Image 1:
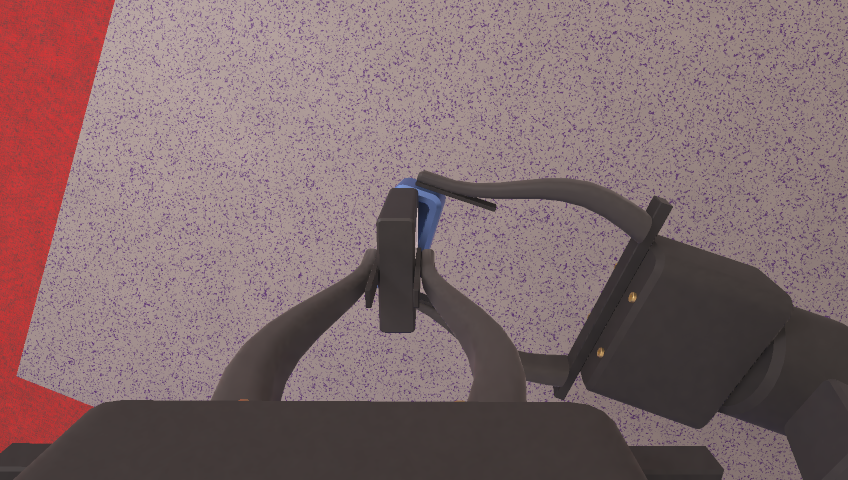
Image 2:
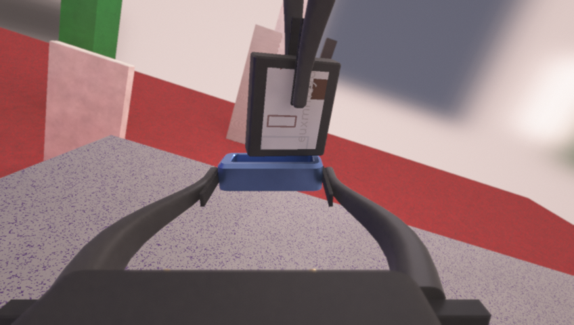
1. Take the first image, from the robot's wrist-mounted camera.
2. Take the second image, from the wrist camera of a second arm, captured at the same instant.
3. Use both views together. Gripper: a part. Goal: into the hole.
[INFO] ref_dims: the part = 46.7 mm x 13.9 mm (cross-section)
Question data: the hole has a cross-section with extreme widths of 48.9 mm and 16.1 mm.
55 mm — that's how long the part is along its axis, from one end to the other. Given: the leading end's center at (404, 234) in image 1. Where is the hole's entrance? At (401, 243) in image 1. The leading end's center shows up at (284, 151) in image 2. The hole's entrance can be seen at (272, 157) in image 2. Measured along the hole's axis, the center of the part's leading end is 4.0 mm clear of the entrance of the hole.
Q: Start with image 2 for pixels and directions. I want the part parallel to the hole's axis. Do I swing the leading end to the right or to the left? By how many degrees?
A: right, 7°
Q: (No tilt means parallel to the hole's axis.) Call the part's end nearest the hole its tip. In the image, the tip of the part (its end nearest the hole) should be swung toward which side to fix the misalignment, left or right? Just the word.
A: right
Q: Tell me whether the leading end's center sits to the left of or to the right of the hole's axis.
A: right
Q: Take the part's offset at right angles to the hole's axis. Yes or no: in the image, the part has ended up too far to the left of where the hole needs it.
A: No
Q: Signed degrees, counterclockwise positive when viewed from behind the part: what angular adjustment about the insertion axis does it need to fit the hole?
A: -16
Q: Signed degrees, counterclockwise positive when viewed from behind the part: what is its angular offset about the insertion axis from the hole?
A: +16
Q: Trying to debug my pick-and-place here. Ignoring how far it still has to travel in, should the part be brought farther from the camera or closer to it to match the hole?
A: Farther
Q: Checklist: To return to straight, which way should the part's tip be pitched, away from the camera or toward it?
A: The tip should be pitched 9° toward the camera.
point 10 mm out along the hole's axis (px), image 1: (396, 251)
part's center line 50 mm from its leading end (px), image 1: (397, 274)
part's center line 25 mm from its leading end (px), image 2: (289, 111)
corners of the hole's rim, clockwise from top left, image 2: (235, 153), (311, 153), (313, 161), (229, 161)
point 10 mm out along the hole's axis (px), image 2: (272, 141)
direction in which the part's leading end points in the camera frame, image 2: [-0.12, 0.89, 0.44]
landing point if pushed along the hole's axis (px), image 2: (284, 157)
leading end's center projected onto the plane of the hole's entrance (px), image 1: (406, 231)
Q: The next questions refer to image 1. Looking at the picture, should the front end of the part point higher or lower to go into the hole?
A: higher
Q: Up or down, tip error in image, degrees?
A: Down 4°
